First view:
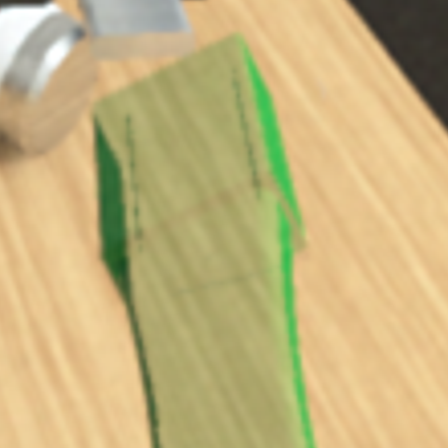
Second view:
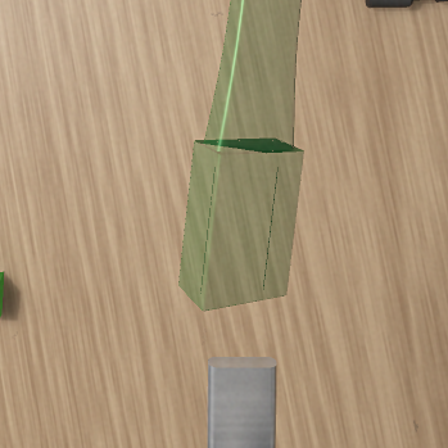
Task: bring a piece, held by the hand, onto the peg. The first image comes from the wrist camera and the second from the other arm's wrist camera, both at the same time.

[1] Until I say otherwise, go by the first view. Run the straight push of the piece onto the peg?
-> Not yet. Swing the piece's tail end 6° right, pivoting on its leading end. Twist it 27° clockwise, as seen from its tail end. Shift the piece 1.6 mm left. Then slide it straight on.
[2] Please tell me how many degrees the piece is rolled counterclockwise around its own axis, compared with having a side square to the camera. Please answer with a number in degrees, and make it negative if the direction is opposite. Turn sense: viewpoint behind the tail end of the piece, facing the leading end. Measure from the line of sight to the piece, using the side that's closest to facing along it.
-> +18
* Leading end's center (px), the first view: [181, 99]
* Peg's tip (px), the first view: [143, 46]
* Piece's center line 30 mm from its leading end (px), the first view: [219, 360]
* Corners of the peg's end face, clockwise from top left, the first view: [90, 36], [195, 30], [195, 56], [90, 61]
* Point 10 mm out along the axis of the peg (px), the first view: [164, 110]
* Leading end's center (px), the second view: [232, 291]
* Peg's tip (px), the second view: [242, 362]
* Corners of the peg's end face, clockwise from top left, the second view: [207, 356], [274, 356], [278, 367], [209, 367]
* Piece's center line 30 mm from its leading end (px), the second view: [259, 60]
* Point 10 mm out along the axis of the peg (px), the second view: [242, 287]
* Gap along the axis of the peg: 9.8 mm
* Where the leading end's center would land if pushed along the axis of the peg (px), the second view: [232, 365]
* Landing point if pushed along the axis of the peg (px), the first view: [160, 37]
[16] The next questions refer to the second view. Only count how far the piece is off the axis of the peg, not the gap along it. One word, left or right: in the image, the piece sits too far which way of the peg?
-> left
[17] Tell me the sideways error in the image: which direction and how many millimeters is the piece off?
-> Left, 1.3 mm
